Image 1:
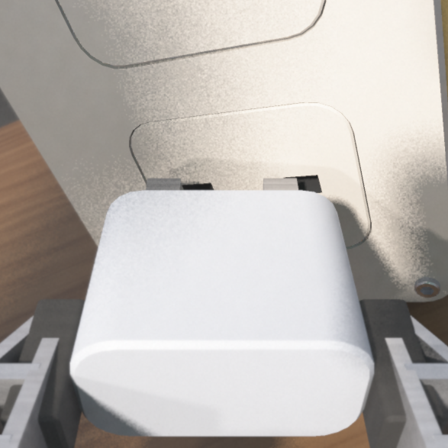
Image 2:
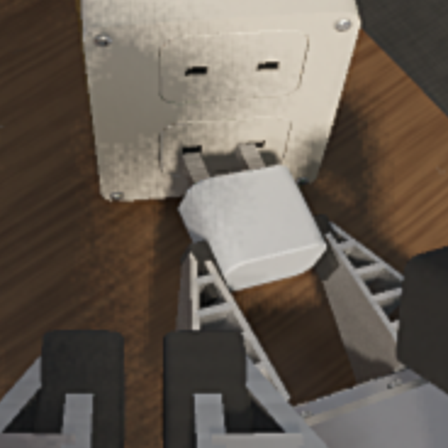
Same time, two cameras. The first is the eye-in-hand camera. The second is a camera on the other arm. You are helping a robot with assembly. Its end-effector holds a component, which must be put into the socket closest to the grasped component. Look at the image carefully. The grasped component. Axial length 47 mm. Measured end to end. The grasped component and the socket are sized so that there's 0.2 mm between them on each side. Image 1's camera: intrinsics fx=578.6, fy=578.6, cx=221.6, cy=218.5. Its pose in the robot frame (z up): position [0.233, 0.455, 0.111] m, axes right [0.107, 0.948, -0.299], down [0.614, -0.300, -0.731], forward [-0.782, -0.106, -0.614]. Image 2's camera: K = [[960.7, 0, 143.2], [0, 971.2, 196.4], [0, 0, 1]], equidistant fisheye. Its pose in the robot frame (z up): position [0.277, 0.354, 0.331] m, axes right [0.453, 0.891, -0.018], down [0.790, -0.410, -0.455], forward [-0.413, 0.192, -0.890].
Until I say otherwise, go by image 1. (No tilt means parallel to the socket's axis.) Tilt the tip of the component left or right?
Right
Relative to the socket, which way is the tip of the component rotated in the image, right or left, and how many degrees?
Left, 13 degrees
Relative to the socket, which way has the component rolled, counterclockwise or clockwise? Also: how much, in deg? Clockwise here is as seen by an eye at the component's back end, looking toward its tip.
17 degrees clockwise
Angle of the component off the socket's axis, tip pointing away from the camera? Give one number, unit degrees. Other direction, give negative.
+9
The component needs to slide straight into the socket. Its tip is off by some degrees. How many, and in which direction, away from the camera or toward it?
9 degrees, away from the camera.
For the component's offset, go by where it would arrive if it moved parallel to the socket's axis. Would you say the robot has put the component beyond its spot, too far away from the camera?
No
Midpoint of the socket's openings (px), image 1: (249, 188)
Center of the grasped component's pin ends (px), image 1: (222, 185)
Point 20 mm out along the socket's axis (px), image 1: (223, 262)
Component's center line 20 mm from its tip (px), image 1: (222, 256)
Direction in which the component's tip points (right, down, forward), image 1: [0.00, -0.64, 0.77]
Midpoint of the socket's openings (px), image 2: (224, 147)
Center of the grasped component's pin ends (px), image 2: (216, 151)
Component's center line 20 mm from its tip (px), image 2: (239, 200)
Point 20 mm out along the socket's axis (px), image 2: (231, 198)
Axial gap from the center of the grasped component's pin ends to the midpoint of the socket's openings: 3.9 mm
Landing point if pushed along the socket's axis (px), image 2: (215, 141)
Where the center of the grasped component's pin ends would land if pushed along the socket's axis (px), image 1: (227, 172)
